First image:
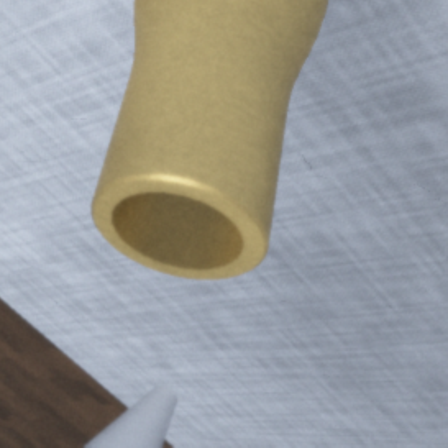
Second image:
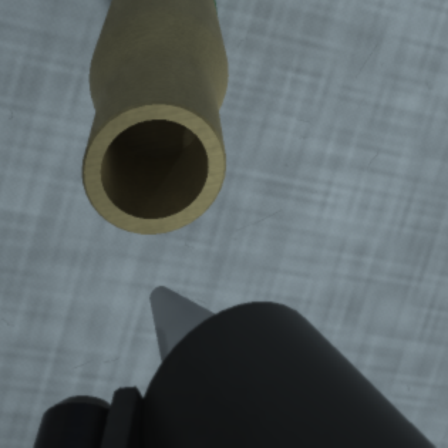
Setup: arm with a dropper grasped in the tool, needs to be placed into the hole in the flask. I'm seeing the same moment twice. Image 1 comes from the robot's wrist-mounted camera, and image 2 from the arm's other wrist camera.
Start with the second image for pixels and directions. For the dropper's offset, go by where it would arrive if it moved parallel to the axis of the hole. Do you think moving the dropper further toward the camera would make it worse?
No
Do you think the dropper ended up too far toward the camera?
No
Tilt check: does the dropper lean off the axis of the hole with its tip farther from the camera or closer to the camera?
farther
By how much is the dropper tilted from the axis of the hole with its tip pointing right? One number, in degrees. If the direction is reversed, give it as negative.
-19
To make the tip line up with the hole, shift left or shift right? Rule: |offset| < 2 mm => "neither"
neither
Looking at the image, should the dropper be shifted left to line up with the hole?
Yes
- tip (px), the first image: (166, 394)
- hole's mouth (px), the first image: (175, 232)
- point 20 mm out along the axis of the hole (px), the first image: (141, 388)
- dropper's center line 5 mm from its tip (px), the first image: (140, 432)
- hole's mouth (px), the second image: (155, 169)
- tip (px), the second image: (159, 295)
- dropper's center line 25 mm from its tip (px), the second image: (247, 419)
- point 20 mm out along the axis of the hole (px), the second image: (151, 241)
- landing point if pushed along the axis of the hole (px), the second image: (161, 206)
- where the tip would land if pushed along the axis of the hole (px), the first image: (202, 212)
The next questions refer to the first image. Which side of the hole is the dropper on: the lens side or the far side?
the lens side
